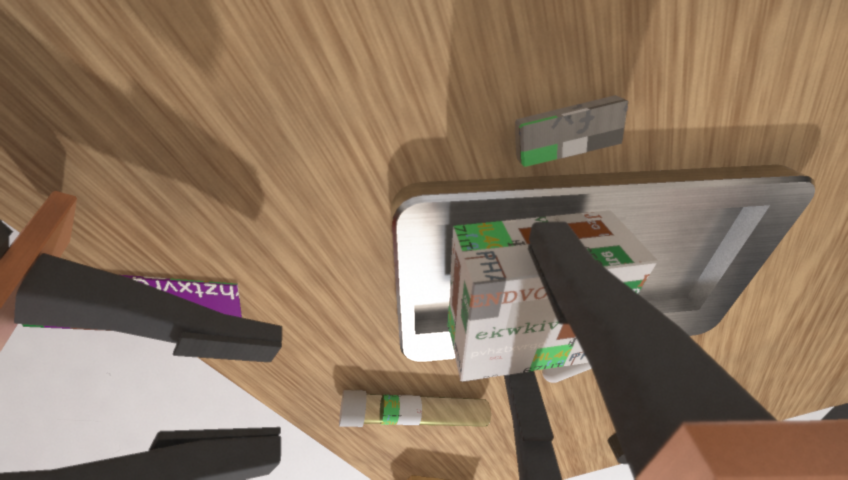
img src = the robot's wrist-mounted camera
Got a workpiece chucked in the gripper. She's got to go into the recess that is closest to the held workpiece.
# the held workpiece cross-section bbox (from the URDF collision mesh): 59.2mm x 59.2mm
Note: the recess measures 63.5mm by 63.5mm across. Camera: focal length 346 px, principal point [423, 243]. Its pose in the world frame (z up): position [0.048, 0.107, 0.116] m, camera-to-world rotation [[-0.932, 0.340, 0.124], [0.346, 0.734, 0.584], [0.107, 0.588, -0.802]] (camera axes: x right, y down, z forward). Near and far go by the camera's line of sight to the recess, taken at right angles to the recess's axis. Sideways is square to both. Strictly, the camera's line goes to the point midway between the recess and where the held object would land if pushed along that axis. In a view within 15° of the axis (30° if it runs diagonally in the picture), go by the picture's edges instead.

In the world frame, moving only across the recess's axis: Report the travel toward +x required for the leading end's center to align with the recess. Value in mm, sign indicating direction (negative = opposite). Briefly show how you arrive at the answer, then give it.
Move to the right ≈ -15.0 mm, along [-1.00, -0.07, 0.00]
Move further from the camera ≈ 2.9 mm, along [-0.07, 1.00, 0.00]
x: -15.0 × -1.0 + 2.9 × -0.07 = 14.8 mm
=> +14.8
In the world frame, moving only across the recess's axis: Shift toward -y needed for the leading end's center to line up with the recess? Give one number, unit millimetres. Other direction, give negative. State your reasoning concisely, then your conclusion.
Move to the right ≈ -15.0 mm, along [-1.00, -0.07, 0.00]
Move further from the camera ≈ 2.9 mm, along [-0.07, 1.00, 0.00]
y: -15.0 × -0.07 + 2.9 × 1.0 = 4.0 mm
=> -4.0
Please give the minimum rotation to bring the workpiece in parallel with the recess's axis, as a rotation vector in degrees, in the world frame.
[5, 0, 0]
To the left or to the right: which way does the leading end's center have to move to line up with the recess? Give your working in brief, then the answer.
Leading end at [519, 273], recess at [484, 282]
Gap along the axis ≈ 5.6 mm
Pushed straight in, it lands at [514, 265]
Its miss has a component of 34.7 px to the right
Scale that way ≈ 2.32 px/mm
Offset = 34.7 / 2.32 = 15.0 mm
=> Left
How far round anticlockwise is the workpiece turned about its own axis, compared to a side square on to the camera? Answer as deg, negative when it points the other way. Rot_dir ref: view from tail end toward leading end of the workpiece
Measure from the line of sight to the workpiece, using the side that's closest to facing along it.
-27
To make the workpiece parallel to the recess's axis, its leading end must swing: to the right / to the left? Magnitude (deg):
0°
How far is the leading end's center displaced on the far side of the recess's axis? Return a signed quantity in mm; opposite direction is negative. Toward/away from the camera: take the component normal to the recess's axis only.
-2.9
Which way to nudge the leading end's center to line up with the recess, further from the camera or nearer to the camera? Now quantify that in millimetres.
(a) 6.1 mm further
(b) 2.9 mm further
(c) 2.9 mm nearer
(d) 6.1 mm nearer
b
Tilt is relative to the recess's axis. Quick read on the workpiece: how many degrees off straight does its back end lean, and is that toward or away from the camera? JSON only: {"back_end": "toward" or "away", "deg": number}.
{"back_end": "away", "deg": 5}
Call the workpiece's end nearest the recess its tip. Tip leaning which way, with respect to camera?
Toward the camera.
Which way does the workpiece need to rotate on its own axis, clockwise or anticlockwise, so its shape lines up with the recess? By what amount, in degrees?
1° clockwise
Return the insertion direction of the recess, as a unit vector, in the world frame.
[0.00, 0.00, -1.00]
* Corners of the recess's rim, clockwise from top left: [411, 226], [571, 217], [539, 324], [414, 335]
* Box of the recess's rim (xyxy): [411, 217, 571, 335]
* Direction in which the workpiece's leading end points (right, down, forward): [-0.15, -0.65, 0.74]
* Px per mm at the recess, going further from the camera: 1.6
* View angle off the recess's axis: 45°
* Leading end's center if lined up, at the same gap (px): [487, 291]
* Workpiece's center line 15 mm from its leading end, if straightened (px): [532, 299]
